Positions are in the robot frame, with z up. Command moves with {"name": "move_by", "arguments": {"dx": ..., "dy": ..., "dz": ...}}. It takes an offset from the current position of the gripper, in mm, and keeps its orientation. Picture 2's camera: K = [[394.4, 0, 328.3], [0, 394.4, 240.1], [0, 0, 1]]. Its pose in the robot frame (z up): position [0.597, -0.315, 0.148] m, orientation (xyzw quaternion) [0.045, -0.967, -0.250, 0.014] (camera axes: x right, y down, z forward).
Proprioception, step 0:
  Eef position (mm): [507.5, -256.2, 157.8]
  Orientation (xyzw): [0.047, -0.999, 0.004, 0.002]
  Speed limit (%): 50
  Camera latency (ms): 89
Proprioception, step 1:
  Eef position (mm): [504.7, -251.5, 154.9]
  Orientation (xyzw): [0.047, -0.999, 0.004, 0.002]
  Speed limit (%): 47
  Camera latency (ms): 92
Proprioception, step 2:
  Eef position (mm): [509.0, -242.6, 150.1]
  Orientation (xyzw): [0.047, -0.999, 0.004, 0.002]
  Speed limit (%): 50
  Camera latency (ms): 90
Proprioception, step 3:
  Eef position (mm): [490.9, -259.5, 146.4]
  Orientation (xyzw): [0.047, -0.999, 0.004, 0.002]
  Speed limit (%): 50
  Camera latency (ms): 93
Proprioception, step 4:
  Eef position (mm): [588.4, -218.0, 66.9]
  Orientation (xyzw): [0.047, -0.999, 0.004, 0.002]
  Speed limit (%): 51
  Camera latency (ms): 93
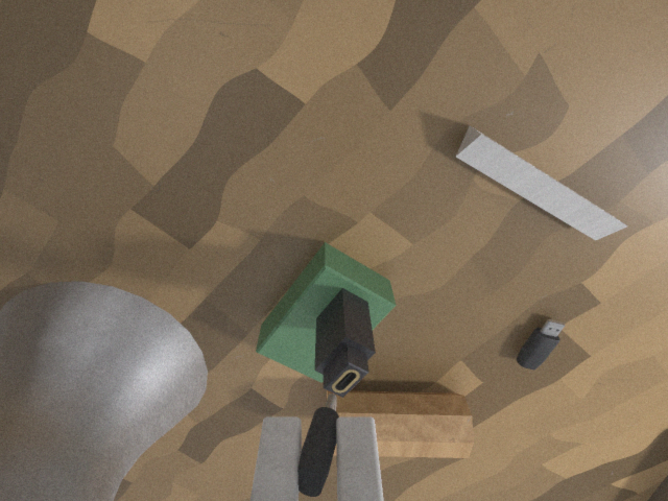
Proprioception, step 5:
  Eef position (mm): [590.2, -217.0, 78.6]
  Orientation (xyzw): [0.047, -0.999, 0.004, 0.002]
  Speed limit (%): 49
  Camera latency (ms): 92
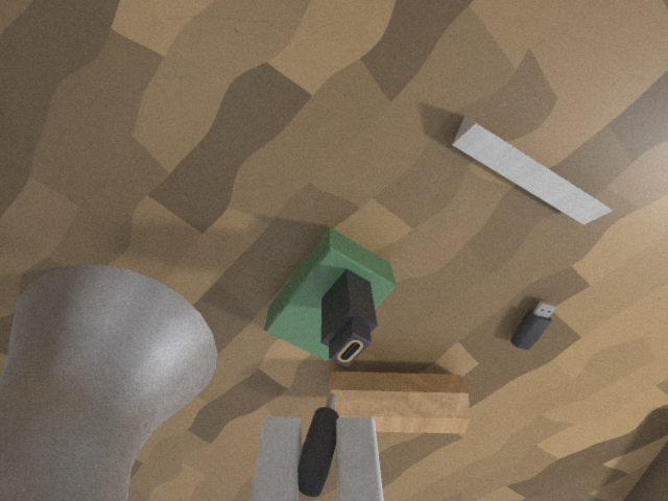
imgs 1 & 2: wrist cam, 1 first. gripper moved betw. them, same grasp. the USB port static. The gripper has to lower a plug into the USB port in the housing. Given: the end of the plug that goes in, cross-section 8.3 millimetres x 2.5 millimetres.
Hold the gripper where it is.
{"name": "move_by", "arguments": {"dx": 0.0, "dy": 0.0, "dz": 0.0}}
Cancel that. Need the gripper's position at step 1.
[504.7, -251.5, 154.9]
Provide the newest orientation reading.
[0.047, -0.999, 0.004, 0.002]
